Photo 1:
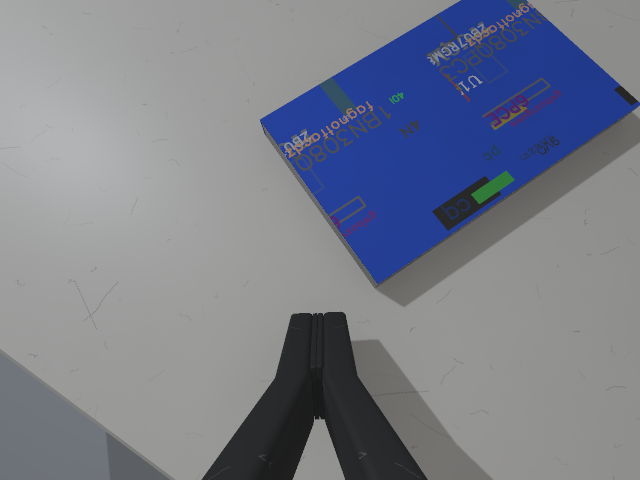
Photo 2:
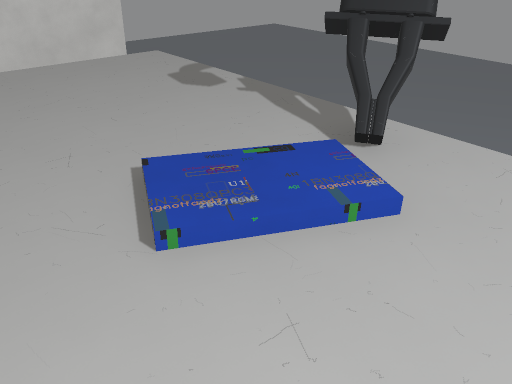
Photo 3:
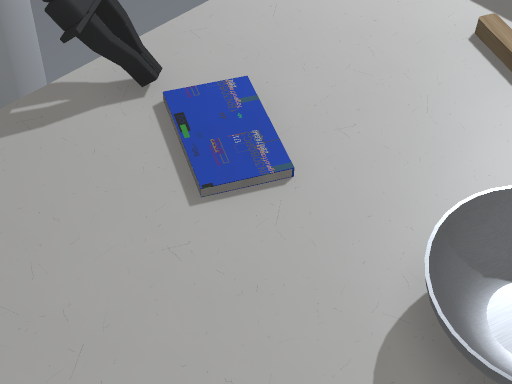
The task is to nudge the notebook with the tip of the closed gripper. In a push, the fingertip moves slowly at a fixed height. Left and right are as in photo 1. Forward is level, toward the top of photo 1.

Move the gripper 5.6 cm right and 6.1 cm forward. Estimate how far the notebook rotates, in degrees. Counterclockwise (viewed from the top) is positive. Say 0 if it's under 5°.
17

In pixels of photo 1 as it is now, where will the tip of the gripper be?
(456, 180)

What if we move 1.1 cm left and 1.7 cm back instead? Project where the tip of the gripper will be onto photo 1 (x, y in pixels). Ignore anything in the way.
(289, 387)

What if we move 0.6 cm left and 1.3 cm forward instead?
(304, 300)

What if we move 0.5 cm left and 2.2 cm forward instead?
(307, 277)
